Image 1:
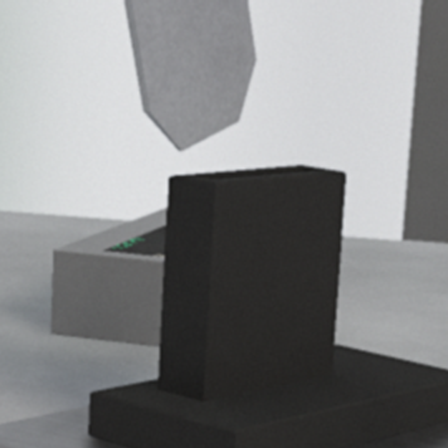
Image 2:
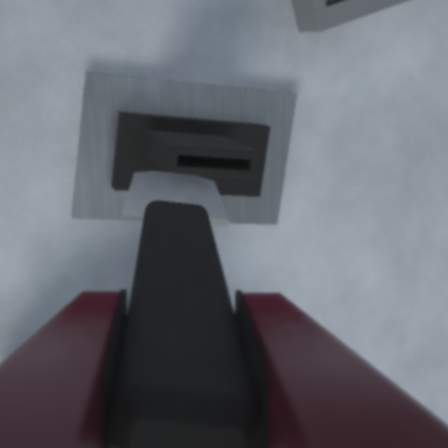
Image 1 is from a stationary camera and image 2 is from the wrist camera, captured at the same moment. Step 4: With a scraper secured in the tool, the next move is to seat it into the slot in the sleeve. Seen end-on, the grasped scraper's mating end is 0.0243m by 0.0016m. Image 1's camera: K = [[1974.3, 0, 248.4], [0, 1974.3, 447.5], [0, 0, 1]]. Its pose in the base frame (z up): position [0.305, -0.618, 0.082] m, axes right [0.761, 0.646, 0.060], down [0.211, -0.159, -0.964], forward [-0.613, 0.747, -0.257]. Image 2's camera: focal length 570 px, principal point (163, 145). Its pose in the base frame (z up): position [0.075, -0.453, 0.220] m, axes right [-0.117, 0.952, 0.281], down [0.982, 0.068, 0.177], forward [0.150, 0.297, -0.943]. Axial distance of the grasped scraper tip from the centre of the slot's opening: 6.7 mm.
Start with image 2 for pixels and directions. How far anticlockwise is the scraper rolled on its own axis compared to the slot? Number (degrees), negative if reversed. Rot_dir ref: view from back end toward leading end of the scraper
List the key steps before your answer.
Across its leading end, its midline runs from (152, 172) to (194, 176)
Matched to the slot, that would run from (152, 171) to (194, 176)
So it's rolled about 1° anticlockwise
=> +1
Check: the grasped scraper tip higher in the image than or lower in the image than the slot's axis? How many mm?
Lower, 1.3 mm
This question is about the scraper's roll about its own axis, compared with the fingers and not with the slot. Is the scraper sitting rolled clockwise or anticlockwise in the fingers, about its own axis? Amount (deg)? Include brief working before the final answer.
Across its leading end, its midline runs from (152, 172) to (194, 176)
Square in the fingers, that would run from (152, 174) to (194, 174)
So it's rolled about 6° clockwise
=> Clockwise, 6°
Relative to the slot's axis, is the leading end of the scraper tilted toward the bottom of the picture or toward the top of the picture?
Down
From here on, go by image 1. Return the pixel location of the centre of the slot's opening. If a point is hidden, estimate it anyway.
(260, 172)
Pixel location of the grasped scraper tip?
(209, 136)
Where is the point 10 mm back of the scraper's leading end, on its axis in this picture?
(199, 71)
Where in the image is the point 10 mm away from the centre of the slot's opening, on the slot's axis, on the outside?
(264, 108)
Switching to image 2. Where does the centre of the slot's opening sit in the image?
(215, 162)
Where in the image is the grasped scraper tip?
(173, 174)
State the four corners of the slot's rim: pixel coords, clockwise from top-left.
(178, 155), (251, 159), (250, 170), (177, 166)
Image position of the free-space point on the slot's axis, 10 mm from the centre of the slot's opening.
(226, 169)
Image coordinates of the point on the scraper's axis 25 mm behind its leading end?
(174, 191)
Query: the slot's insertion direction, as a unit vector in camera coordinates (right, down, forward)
[-0.28, -0.18, 0.94]
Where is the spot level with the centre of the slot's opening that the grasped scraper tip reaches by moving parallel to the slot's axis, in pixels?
(167, 169)
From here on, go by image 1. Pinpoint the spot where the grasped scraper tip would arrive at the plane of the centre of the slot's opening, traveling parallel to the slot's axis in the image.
(206, 181)
